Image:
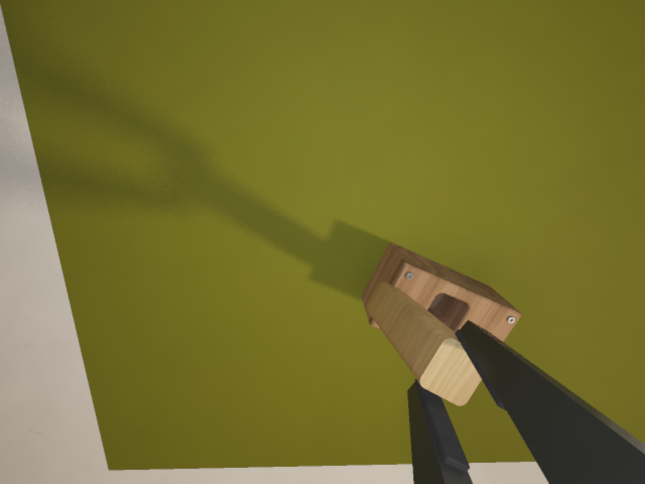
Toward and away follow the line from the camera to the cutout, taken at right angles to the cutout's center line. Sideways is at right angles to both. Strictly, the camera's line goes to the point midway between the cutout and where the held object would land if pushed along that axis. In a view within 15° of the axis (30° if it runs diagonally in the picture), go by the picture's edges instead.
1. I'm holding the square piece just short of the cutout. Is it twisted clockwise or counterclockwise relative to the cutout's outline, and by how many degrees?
Clockwise, 6 degrees.
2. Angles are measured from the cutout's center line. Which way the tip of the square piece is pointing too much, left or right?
It points too much to the left.
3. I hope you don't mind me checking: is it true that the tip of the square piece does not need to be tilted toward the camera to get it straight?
No
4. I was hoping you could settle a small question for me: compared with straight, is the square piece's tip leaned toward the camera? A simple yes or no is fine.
No
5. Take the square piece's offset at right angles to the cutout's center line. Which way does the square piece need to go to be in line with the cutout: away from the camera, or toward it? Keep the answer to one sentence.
It needs to go away from the camera.
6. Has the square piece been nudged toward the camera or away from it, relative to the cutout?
Toward it
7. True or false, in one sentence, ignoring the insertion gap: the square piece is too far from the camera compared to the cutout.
False, it is not too far from the camera.
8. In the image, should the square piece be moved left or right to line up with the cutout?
Right
